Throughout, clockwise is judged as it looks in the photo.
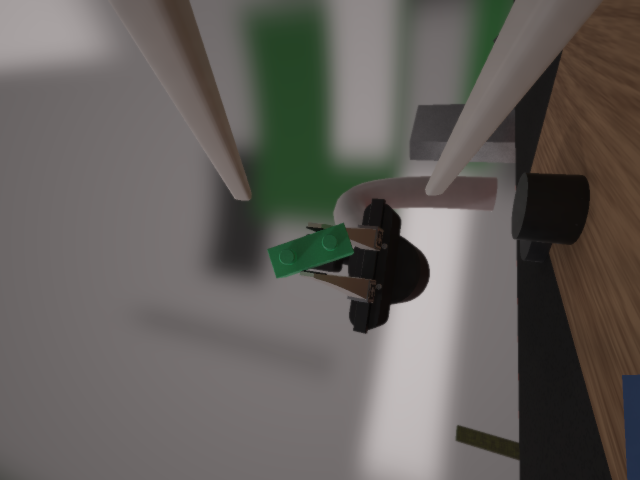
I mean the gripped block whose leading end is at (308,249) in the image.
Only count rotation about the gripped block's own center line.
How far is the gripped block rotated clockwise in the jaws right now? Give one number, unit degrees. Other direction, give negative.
-28
